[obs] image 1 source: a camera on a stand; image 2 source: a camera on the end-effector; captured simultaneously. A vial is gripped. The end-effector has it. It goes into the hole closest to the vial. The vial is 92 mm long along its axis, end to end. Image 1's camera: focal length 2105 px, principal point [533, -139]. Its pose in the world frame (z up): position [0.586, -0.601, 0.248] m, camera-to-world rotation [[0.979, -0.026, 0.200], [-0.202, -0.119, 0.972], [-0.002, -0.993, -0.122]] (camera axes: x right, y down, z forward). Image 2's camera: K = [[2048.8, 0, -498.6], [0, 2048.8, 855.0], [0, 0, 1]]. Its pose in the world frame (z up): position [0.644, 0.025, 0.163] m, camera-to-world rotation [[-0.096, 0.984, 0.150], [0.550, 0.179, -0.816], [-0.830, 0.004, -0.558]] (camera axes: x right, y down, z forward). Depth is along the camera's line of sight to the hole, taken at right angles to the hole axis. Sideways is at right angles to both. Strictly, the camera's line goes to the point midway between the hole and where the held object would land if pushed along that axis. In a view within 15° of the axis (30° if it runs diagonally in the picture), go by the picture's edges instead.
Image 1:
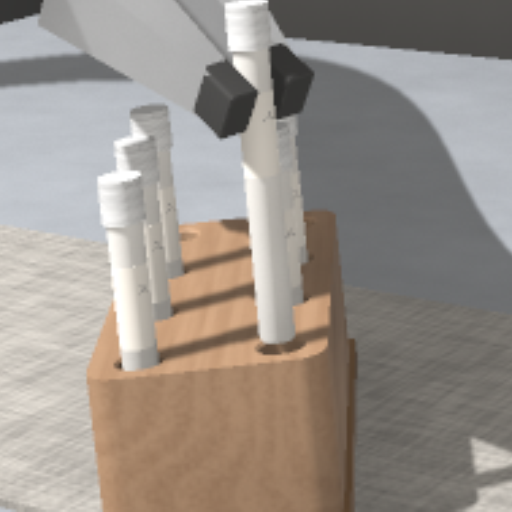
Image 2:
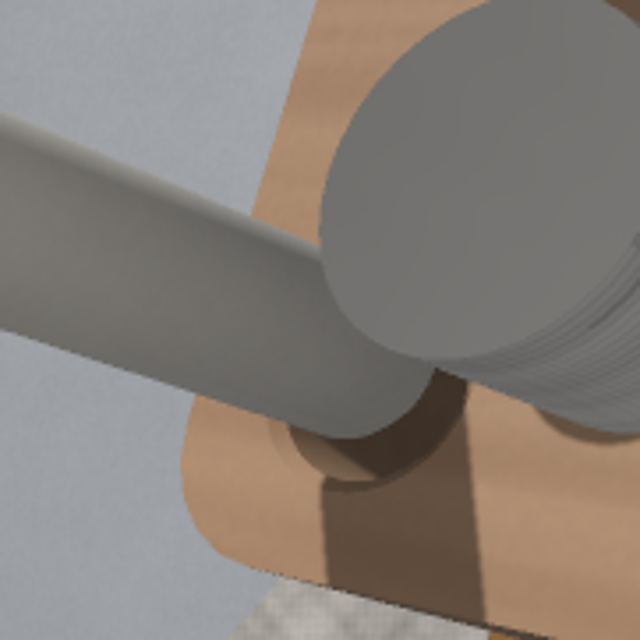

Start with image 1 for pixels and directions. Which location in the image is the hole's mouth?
[281, 345]
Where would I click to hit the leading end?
[277, 338]
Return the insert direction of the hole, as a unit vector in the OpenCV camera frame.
[0.09, 0.99, 0.13]
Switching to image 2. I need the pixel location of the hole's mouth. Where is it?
[367, 377]
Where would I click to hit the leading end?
[367, 361]
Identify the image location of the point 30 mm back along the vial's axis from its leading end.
[49, 241]
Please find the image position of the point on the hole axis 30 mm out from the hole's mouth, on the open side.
[40, 255]
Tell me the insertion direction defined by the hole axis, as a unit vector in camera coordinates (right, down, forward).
[0.81, 0.08, 0.58]
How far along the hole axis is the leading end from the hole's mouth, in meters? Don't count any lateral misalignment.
0.002 m
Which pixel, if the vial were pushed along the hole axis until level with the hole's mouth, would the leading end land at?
[383, 367]
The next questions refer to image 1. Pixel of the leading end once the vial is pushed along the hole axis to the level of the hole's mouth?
[278, 344]
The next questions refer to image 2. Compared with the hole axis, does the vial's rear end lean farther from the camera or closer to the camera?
Closer
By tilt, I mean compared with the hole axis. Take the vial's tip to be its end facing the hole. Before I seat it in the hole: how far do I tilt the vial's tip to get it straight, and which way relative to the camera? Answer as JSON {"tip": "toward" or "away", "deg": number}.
{"tip": "toward", "deg": 2}
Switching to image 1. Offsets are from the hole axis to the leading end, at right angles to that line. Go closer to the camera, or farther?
Closer.
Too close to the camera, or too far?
Too far.
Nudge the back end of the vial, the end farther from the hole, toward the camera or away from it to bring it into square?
Toward the camera
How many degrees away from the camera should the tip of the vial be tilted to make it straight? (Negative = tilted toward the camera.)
2°
